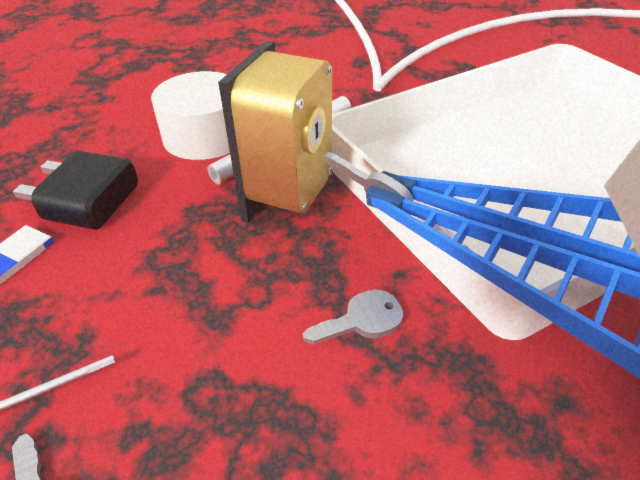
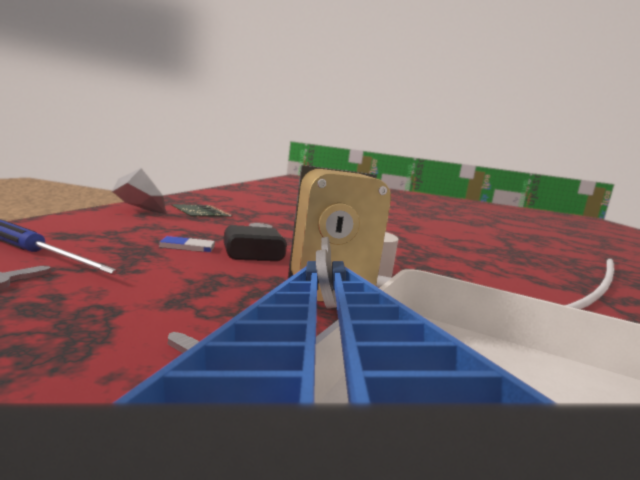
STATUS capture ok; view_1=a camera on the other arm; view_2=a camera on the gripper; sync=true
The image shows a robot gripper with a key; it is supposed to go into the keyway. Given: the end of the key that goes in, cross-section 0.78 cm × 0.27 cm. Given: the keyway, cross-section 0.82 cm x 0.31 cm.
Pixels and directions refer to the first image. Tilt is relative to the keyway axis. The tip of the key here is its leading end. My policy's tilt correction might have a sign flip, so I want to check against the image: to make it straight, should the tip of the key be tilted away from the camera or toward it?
The tip should be tilted away from the camera.
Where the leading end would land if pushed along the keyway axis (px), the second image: [322, 235]
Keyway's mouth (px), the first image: [316, 130]
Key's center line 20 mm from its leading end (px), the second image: [326, 262]
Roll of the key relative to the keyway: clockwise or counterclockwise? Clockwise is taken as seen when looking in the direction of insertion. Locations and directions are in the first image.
Counterclockwise
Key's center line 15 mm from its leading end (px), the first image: [354, 173]
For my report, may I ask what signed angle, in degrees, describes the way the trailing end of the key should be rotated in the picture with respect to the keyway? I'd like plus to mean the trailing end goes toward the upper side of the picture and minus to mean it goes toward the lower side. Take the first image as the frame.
+18°
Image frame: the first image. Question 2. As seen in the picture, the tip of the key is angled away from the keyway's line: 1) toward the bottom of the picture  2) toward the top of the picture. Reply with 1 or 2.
2
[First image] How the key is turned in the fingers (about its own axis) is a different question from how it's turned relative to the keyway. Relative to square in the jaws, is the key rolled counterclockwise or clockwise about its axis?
Counterclockwise
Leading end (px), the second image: [325, 239]
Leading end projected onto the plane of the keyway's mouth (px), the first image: [310, 151]
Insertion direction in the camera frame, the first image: [-0.92, -0.26, 0.30]
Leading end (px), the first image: [325, 155]
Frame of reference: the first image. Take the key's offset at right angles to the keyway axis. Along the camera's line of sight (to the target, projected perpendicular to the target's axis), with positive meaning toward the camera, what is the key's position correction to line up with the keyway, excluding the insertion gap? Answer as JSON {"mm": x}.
{"mm": -2.5}
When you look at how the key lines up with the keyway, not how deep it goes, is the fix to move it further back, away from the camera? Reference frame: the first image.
Yes
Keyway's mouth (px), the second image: [339, 224]
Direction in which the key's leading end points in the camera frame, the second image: [0.00, -0.49, 0.87]
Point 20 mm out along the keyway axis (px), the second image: [350, 233]
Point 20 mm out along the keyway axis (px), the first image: [359, 139]
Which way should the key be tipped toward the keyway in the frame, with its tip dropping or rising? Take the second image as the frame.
dropping
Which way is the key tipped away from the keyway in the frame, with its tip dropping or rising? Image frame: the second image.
rising
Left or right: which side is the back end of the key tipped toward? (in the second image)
Left
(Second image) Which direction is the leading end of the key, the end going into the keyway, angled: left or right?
right
